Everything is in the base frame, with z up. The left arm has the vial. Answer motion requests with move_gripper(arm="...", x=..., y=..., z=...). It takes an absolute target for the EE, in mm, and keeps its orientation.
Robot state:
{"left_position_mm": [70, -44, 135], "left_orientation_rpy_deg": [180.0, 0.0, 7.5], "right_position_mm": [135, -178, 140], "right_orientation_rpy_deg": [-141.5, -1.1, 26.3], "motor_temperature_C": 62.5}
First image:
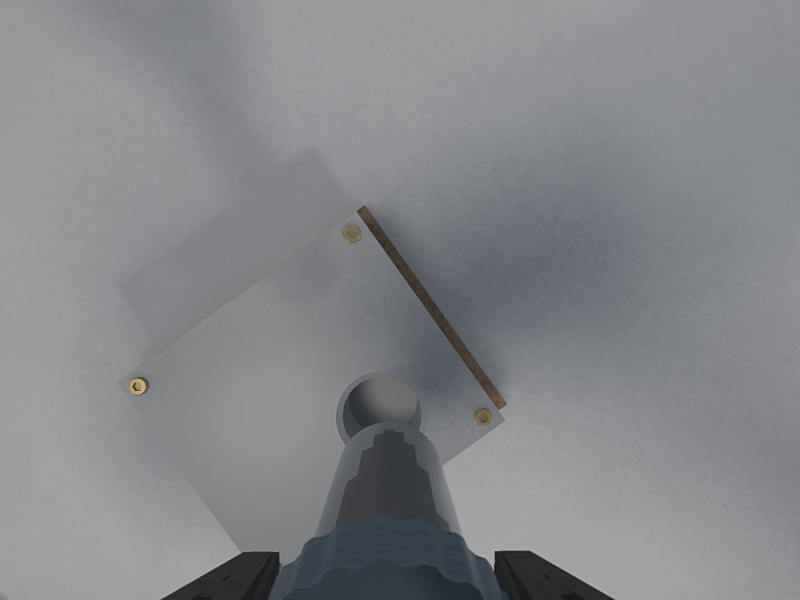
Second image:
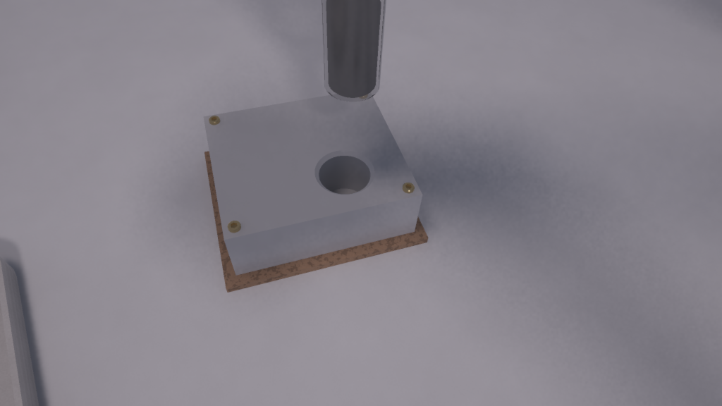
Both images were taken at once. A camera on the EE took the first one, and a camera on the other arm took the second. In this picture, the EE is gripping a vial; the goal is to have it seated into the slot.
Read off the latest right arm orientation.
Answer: [-141.5, -1.1, 26.3]

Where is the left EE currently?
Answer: [70, -44, 135]
